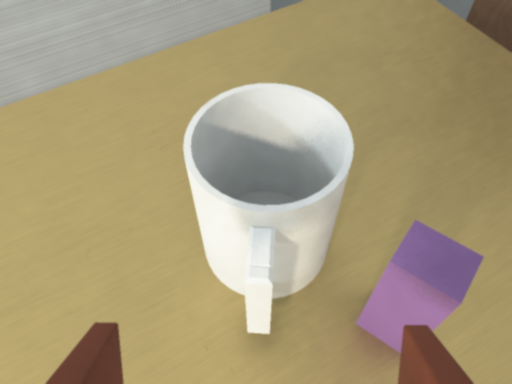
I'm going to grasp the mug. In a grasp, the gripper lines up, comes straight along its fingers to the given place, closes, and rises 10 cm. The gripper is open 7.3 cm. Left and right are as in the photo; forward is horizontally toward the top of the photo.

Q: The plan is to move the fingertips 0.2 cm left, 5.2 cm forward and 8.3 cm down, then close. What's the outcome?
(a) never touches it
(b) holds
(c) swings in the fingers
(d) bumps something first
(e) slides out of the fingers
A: b

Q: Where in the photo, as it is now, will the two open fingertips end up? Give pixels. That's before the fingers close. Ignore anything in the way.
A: (179, 292) and (329, 293)

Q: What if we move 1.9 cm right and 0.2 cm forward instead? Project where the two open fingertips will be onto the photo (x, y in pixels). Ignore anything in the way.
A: (194, 351) and (471, 354)

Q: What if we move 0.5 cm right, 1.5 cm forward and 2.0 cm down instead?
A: (161, 327) and (391, 329)

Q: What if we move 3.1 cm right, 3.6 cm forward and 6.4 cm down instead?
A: (246, 309) and (416, 311)
